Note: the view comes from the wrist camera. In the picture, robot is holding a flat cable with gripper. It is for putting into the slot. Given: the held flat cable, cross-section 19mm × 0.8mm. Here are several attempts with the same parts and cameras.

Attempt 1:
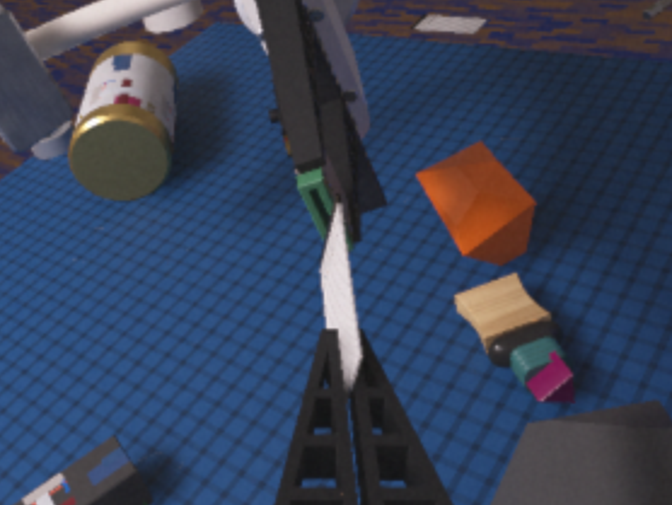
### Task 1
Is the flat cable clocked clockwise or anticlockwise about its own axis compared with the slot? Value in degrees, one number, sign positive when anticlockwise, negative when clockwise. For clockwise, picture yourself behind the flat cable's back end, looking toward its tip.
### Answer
-31
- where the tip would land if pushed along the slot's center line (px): [323, 172]
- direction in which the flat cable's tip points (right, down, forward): [0.02, -0.53, 0.85]

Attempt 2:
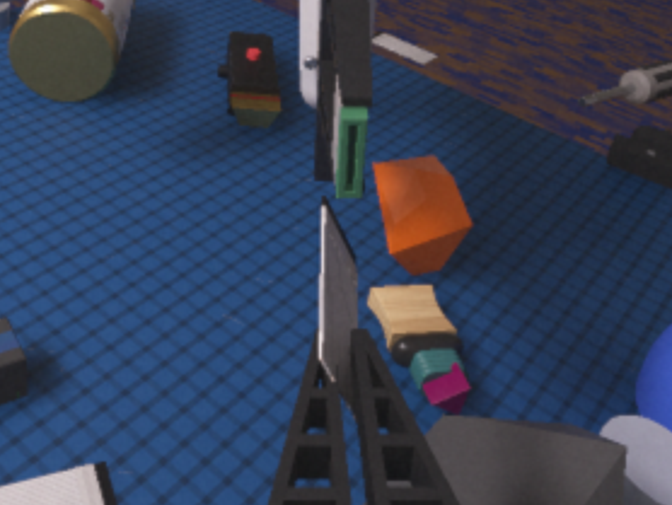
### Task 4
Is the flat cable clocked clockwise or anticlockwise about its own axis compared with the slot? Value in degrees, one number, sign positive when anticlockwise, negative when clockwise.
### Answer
24
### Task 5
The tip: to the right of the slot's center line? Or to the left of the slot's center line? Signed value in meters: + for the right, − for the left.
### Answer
-0.005
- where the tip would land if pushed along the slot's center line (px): [333, 159]
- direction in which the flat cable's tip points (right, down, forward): [0.10, -0.53, 0.84]

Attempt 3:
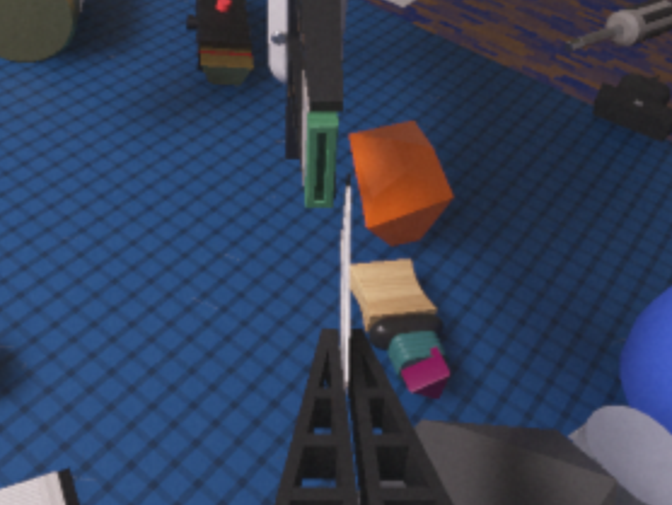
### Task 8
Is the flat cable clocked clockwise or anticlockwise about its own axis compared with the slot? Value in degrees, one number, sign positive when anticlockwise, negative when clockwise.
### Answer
0
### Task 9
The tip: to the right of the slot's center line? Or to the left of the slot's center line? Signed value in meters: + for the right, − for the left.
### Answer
0.005
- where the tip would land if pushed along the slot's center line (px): [342, 169]
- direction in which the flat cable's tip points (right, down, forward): [0.10, -0.72, 0.69]

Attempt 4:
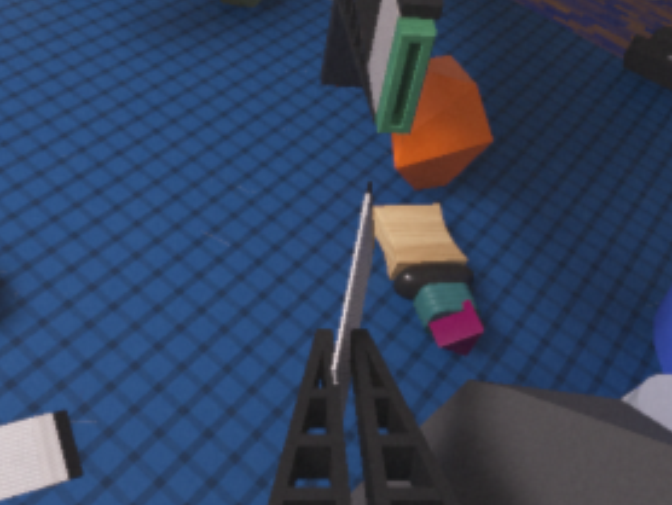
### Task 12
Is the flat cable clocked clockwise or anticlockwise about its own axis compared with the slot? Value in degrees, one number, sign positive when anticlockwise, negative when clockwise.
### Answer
12
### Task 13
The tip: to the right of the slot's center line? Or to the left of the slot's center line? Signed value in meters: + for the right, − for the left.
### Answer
-0.011
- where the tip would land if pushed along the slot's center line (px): [371, 208]
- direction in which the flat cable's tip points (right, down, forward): [0.25, -0.64, 0.73]

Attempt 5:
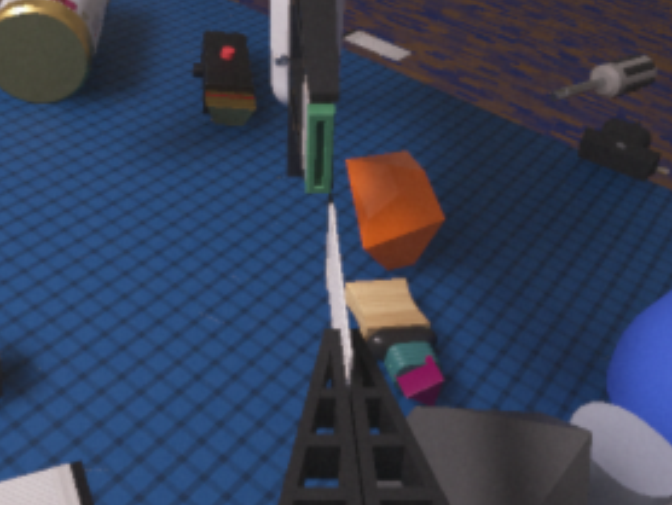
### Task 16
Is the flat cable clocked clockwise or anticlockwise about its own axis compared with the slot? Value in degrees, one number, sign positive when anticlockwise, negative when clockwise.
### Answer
0
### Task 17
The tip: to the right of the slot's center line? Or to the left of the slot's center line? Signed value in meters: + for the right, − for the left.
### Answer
0.000
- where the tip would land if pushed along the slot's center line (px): [320, 155]
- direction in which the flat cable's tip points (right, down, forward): [0.02, -0.53, 0.85]

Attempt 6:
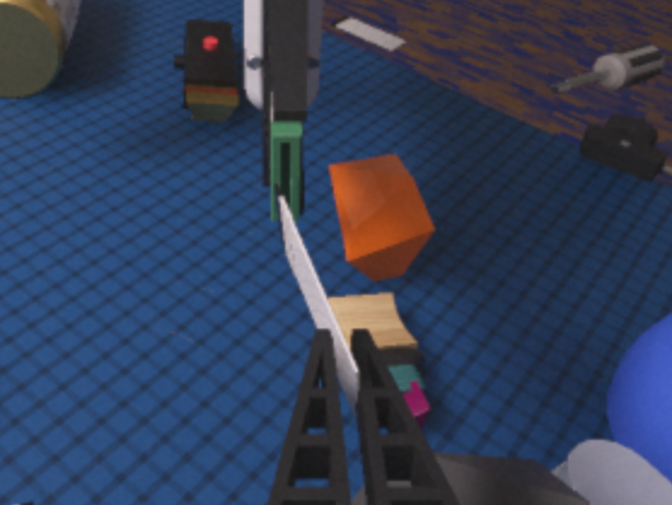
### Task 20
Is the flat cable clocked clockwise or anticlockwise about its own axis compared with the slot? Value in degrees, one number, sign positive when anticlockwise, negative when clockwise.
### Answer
7
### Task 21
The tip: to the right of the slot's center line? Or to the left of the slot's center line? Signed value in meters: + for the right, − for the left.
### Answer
-0.002
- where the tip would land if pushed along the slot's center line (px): [278, 190]
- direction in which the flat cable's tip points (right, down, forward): [-0.26, -0.63, 0.73]

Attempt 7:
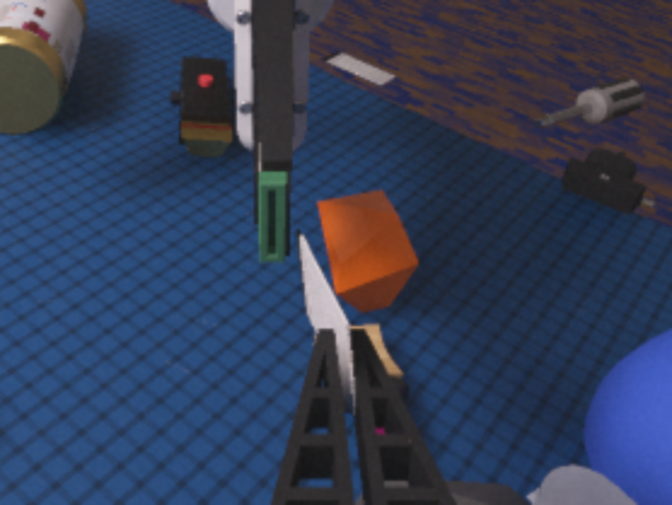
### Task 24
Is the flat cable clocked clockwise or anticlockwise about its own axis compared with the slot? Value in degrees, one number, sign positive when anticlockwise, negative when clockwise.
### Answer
5
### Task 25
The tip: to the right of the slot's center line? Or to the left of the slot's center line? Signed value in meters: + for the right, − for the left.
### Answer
0.006
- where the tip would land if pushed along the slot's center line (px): [299, 227]
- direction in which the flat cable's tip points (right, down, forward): [-0.11, -0.23, 0.97]

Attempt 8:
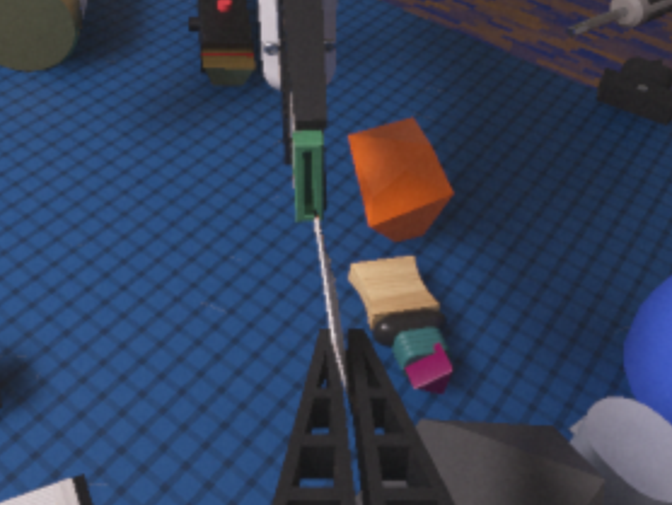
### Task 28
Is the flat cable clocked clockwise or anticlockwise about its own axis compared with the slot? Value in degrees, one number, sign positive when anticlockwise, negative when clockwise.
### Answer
11
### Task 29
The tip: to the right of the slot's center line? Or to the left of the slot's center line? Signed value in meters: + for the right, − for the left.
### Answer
0.002
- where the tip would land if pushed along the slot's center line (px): [320, 206]
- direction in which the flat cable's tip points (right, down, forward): [0.01, -0.40, 0.92]
